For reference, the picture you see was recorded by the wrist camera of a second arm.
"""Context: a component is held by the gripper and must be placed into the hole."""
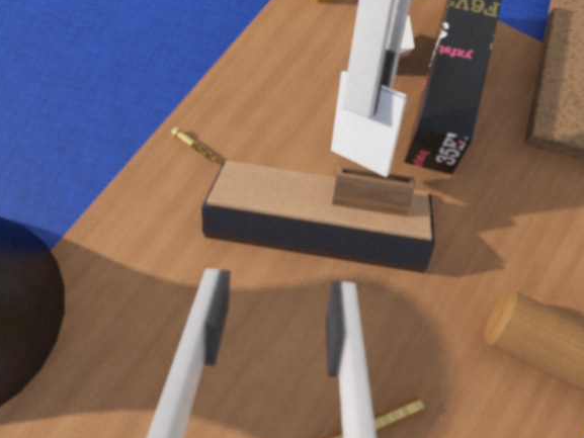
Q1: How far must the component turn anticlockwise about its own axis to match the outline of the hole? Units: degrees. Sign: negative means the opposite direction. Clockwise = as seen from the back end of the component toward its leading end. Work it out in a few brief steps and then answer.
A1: Across its leading end, its midline runs from (332, 149) to (387, 175)
Matched to the hole, that would run from (327, 157) to (391, 167)
So it's rolled about 28° clockwise
So: 28
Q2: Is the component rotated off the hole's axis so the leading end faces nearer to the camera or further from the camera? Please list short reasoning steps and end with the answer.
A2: If it were straight, the component would be seen about 60° from end-on
It's seen about 54° from end-on
Its back end leans 60 - 54 = 6° nearer to the camera, so its leading end points further from the camera
So: further
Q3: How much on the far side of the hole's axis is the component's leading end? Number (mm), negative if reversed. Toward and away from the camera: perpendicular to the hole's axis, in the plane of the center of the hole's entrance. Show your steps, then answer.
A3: Leading end at (359, 162), hole at (376, 175)
Gap along the axis ≈ 2.4 mm
Pushed straight in, it lands at (358, 167)
Its miss has a component of 4.5 px further from the camera
Scale that way ≈ 1.41 px/mm
Offset = 4.5 / 1.41 = 3.2 mm
So: 3.2
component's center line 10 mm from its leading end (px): (363, 139)
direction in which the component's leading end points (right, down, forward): [-0.07, 0.70, 0.71]
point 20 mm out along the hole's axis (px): (386, 126)
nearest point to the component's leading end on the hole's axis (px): (377, 170)
